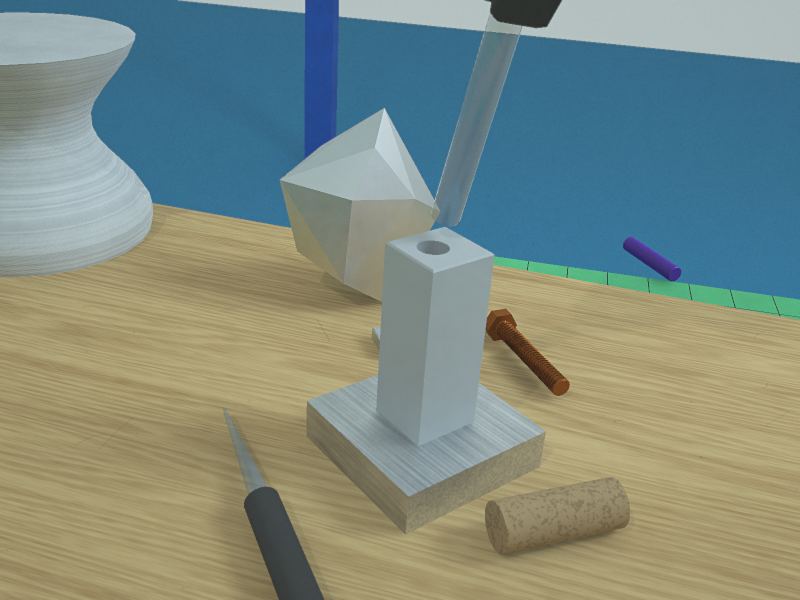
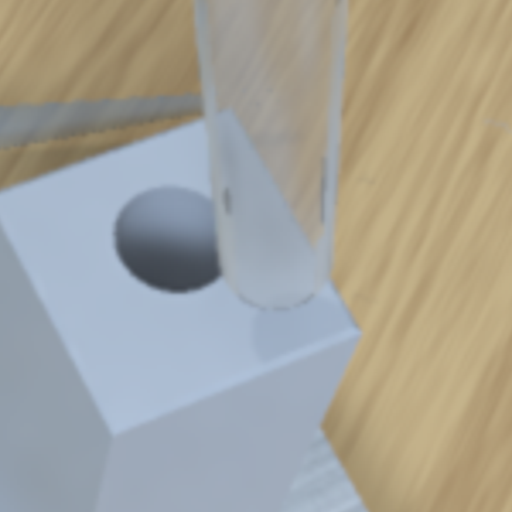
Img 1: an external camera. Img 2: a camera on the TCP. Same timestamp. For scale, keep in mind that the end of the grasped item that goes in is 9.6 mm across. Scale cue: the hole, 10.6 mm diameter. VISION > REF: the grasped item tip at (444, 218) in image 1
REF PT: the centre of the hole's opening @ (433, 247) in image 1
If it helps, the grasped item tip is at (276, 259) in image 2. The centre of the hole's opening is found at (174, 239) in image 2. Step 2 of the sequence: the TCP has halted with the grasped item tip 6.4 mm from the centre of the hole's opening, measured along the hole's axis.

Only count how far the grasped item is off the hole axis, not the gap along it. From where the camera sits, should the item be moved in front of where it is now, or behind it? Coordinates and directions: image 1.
in front

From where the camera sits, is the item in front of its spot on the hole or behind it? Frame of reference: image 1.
behind

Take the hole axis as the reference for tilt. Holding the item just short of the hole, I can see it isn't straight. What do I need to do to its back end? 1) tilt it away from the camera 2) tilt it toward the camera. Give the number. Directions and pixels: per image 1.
1

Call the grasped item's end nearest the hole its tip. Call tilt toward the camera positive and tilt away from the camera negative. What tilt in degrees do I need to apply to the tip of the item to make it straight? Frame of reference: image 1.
+8°

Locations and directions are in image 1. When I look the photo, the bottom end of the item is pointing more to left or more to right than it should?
left
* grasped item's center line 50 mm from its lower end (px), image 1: (490, 72)
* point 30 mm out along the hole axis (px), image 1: (440, 155)
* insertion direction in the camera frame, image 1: [-0.06, 0.88, 0.48]
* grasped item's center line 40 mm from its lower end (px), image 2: (271, 32)
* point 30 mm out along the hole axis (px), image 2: (225, 35)
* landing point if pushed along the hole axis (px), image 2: (263, 295)
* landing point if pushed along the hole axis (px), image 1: (443, 236)

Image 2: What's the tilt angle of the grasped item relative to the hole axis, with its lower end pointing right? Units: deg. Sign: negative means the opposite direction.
8

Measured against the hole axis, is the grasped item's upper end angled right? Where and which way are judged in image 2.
no

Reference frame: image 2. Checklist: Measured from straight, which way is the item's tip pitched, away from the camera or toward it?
The tip is pitched 10° away from the camera.

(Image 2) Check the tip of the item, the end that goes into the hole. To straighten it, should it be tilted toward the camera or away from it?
Toward the camera
